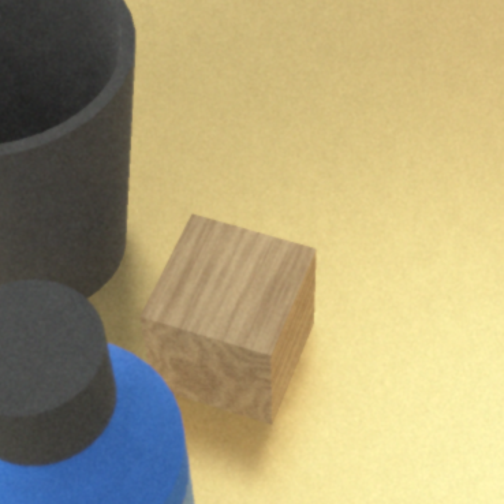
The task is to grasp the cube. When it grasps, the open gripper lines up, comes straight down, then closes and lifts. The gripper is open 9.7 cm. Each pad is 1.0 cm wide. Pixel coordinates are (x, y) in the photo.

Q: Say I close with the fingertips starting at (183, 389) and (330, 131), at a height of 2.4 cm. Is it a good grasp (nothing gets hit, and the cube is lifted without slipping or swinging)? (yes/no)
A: yes
